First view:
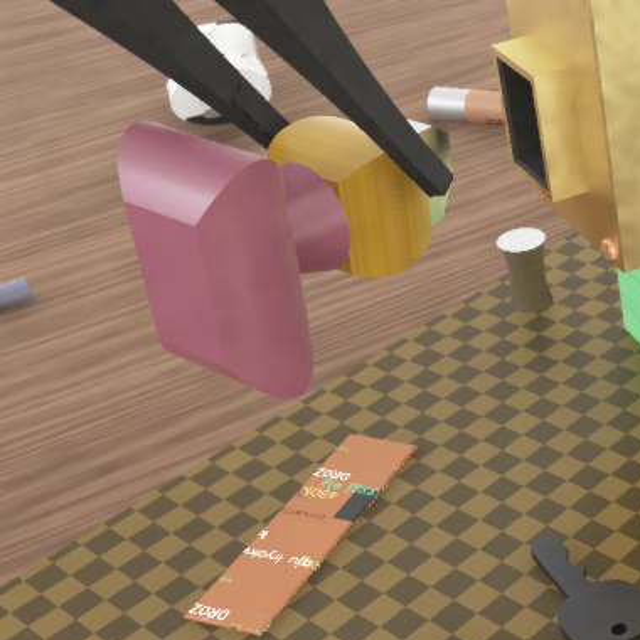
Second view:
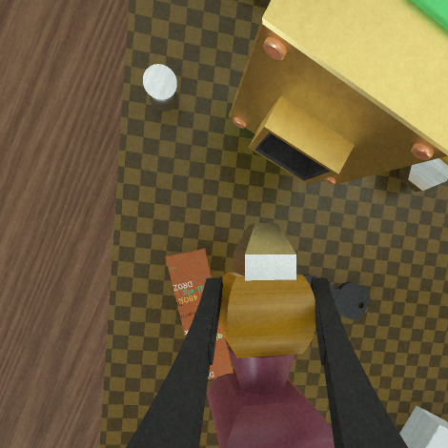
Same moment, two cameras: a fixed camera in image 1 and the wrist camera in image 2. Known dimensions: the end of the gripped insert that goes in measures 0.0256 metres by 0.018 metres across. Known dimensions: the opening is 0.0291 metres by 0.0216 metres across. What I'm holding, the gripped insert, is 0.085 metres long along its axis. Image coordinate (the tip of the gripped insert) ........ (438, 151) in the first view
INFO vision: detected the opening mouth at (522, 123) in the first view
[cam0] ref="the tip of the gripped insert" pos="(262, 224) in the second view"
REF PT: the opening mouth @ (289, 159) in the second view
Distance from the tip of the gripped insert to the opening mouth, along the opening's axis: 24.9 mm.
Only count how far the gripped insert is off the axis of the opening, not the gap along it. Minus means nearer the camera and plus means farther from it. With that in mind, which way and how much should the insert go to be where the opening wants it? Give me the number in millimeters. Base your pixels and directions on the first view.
+2.5 mm
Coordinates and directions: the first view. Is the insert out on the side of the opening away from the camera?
No
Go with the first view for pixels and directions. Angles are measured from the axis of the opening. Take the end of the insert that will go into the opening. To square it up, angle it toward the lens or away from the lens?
Toward the lens
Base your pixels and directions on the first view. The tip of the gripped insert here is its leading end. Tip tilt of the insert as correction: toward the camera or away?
As correction, the tip should be tilted 28° toward the camera.
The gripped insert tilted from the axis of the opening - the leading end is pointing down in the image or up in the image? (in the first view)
up
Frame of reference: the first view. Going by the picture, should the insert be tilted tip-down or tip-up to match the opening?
tip-down
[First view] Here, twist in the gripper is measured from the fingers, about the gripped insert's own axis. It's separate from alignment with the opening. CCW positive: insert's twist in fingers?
-14°
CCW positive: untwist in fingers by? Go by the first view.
+14°
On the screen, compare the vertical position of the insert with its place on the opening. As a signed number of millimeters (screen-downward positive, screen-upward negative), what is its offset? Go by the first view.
+0.8 mm
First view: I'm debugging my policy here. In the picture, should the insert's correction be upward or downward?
Upward
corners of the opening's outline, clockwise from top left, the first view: (497, 60), (530, 85), (546, 187), (514, 159)
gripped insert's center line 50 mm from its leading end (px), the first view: (296, 223)
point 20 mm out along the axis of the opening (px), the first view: (452, 143)
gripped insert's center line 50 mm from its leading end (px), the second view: (262, 357)
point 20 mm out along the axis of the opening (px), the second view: (262, 208)
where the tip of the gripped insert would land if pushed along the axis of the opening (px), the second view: (295, 163)
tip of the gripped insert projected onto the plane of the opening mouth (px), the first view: (525, 125)
